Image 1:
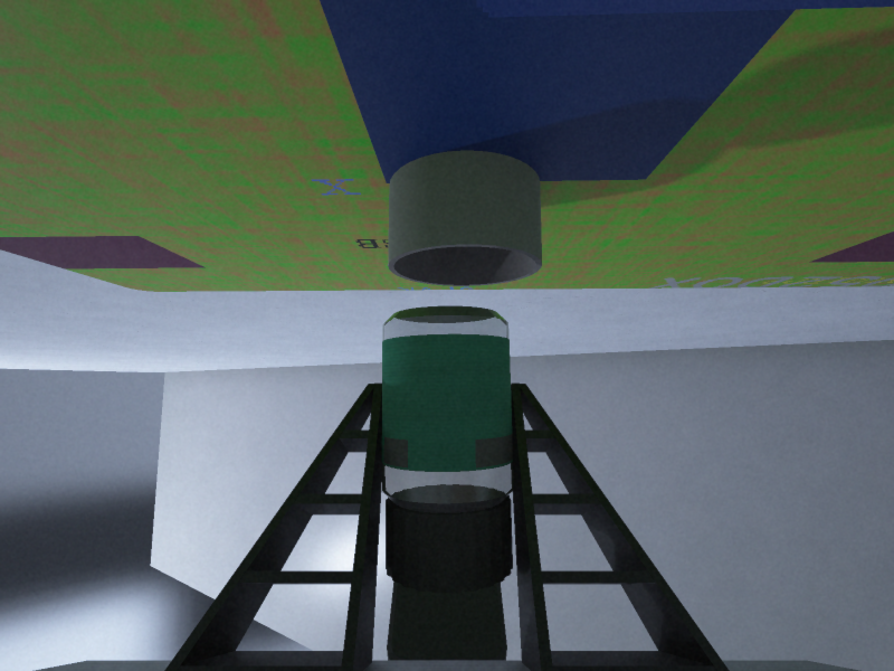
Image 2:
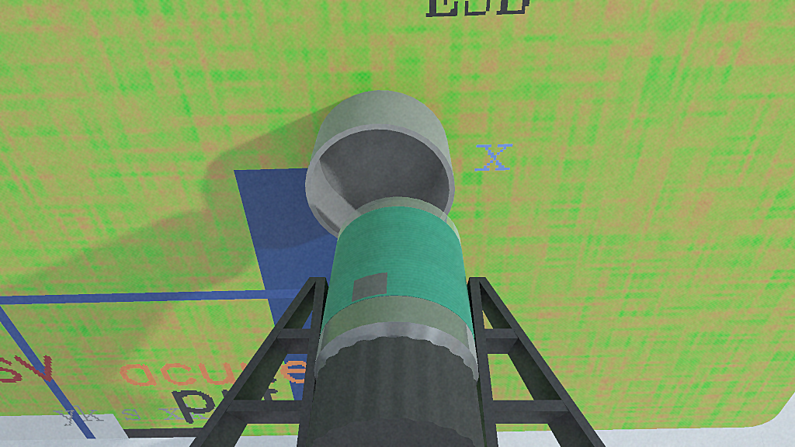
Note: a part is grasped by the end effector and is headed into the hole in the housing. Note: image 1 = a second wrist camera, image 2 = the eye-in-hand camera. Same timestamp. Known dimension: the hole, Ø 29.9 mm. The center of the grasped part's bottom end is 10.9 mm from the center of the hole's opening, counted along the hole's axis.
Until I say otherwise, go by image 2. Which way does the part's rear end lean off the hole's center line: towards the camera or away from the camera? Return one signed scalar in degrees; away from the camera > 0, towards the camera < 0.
+0.1

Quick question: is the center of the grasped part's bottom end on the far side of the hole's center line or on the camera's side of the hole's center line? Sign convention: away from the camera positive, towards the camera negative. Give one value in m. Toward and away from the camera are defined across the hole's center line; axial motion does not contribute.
+0.0048

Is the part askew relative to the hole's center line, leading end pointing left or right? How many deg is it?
0.8 degrees right

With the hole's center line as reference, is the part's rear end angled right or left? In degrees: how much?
0.8 degrees left

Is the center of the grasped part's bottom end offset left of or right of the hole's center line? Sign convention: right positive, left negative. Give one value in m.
+0.0042
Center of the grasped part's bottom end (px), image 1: (445, 315)
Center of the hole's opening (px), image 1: (464, 268)
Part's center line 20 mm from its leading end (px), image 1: (446, 417)
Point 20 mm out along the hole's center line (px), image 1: (465, 362)
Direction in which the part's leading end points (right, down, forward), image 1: [-0.01, -0.99, 0.12]
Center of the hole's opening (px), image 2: (380, 192)
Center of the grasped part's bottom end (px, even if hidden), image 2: (398, 241)
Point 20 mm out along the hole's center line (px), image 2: (377, 251)
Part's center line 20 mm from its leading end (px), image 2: (397, 314)
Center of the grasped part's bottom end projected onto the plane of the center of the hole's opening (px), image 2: (398, 211)
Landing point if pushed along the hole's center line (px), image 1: (445, 262)
